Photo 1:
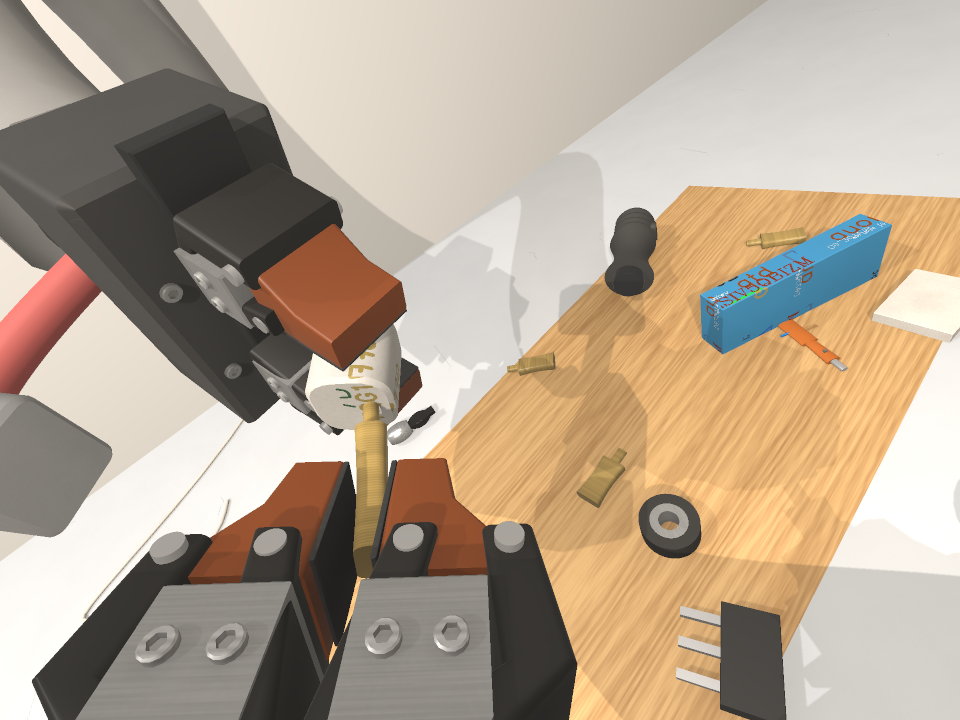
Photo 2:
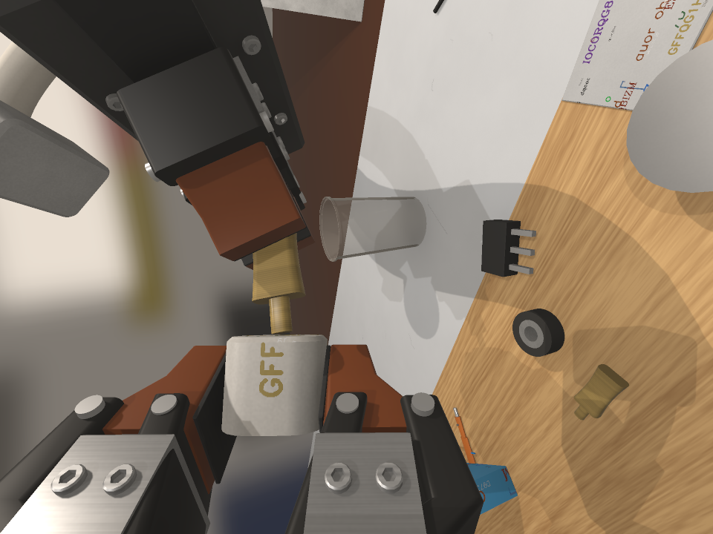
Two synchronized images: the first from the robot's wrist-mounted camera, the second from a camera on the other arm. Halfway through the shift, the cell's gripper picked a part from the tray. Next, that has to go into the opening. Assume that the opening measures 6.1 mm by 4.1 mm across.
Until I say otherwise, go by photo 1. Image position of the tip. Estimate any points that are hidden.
[371, 408]

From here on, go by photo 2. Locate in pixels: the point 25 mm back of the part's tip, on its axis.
[275, 249]

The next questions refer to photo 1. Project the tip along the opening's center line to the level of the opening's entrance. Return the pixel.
[371, 406]

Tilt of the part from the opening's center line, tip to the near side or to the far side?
Far side

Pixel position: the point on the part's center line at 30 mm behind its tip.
[373, 523]

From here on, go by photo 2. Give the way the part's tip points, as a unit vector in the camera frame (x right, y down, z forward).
[0.15, 0.94, -0.30]

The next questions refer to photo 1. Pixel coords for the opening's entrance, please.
[372, 409]

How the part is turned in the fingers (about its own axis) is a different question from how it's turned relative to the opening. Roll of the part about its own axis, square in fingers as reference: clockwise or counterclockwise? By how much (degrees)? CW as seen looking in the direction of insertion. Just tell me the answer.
Clockwise, 7°

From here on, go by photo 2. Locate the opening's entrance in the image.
[288, 335]

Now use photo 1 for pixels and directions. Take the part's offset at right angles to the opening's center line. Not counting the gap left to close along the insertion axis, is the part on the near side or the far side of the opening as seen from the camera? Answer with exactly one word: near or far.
near

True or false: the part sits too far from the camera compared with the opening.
False

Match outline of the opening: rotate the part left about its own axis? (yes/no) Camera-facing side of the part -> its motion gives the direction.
Yes

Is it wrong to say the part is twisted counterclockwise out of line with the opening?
Yes

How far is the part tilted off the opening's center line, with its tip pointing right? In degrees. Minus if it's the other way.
-5

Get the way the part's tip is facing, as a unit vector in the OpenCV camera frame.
[-0.19, -0.69, 0.70]

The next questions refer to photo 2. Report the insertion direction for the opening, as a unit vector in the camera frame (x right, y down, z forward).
[0.01, 0.98, -0.18]

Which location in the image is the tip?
[282, 332]

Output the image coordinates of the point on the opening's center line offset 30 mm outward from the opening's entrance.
[291, 230]

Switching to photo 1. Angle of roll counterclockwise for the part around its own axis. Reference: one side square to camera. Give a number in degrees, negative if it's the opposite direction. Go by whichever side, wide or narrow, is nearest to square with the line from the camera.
2

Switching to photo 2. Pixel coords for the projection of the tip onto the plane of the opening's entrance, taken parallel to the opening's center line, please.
[281, 335]

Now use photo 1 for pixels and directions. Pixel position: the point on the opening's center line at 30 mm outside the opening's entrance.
[360, 533]
